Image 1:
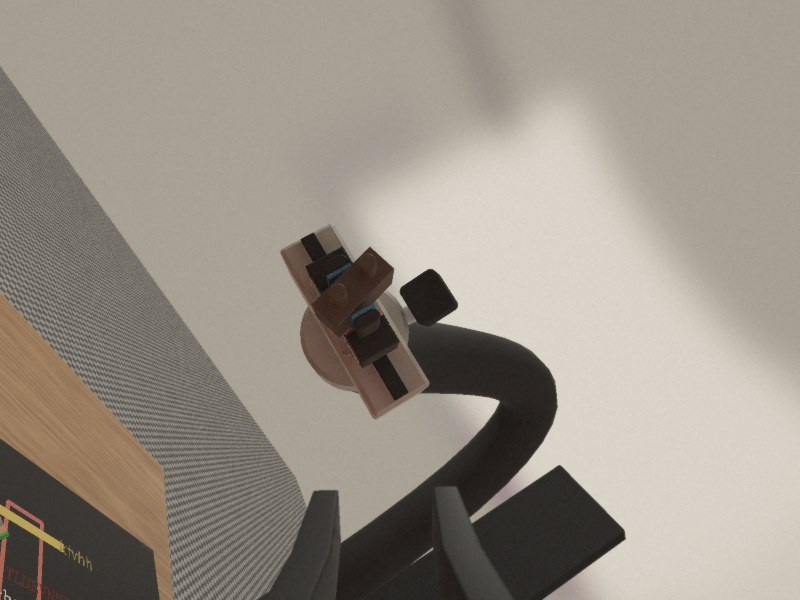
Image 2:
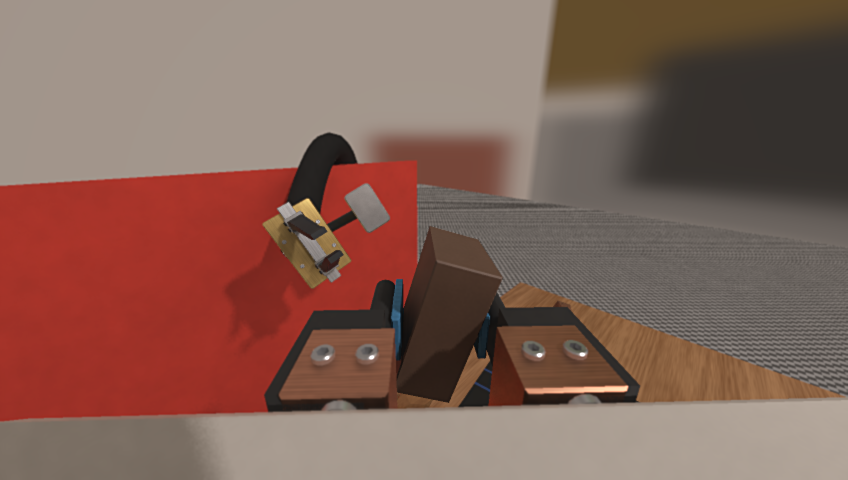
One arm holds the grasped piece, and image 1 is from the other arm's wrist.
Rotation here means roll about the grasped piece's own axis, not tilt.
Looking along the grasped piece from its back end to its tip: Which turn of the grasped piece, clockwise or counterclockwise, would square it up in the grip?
Counterclockwise

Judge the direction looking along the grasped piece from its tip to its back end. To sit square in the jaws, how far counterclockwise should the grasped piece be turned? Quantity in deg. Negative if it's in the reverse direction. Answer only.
-16
